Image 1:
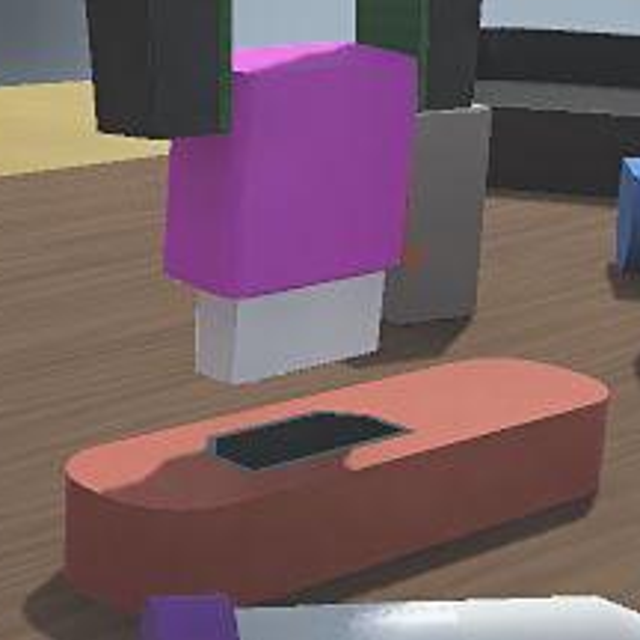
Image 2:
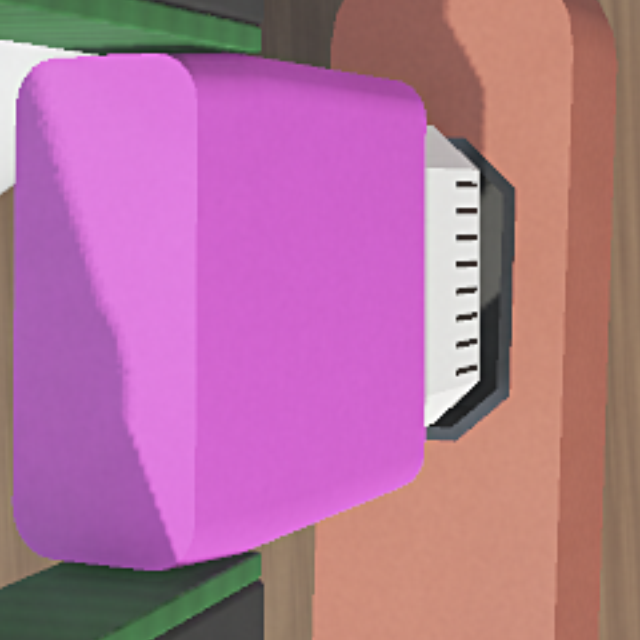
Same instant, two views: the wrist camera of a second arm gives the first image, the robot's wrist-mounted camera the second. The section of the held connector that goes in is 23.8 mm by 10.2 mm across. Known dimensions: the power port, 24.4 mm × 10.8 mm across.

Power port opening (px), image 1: (299, 437)
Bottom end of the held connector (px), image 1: (276, 357)
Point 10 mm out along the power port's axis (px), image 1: (304, 356)
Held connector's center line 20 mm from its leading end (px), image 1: (290, 190)
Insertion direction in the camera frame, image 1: [-0.04, 0.96, 0.29]
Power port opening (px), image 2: (443, 288)
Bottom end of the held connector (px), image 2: (422, 274)
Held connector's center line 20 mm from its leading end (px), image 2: (271, 291)
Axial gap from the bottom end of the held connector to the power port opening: 10 mm
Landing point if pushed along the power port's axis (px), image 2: (471, 267)
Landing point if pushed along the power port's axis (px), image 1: (272, 435)
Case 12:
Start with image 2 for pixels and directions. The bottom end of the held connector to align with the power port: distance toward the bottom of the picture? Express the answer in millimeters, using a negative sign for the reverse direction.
1
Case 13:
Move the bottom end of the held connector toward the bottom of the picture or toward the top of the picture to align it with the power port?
Down
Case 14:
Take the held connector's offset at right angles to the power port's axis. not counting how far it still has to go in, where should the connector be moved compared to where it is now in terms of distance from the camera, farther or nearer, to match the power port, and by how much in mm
farther, 3 mm
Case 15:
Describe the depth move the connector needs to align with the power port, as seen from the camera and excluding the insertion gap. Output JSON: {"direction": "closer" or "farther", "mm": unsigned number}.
{"direction": "farther", "mm": 3}
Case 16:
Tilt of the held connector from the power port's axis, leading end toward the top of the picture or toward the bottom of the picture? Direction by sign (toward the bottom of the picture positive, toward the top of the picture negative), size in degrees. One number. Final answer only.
1
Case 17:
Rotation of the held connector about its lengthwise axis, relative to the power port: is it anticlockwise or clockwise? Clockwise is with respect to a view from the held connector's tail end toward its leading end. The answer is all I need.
Anticlockwise
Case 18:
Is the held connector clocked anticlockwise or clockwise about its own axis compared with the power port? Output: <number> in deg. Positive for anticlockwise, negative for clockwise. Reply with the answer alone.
2
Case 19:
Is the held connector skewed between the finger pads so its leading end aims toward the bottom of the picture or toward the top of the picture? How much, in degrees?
1° down
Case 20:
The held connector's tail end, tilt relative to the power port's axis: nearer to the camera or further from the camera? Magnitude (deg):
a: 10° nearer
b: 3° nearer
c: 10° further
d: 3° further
d
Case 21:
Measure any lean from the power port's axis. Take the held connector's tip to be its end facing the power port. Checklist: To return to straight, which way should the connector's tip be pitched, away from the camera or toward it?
The tip should be pitched 3° away from the camera.
